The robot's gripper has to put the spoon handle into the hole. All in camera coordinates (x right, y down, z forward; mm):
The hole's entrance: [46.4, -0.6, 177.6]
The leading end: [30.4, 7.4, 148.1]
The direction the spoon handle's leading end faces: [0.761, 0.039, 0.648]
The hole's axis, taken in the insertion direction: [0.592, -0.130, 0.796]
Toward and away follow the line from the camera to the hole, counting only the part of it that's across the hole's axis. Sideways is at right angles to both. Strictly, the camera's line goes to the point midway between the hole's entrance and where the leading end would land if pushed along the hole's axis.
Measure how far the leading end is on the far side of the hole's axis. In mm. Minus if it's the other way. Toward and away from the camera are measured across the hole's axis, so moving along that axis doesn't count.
-3.2
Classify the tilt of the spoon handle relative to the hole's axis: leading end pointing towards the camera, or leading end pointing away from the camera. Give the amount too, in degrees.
towards, 9 deg
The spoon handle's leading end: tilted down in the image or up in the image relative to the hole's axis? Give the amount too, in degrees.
down, 13 deg
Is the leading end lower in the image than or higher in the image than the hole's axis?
lower
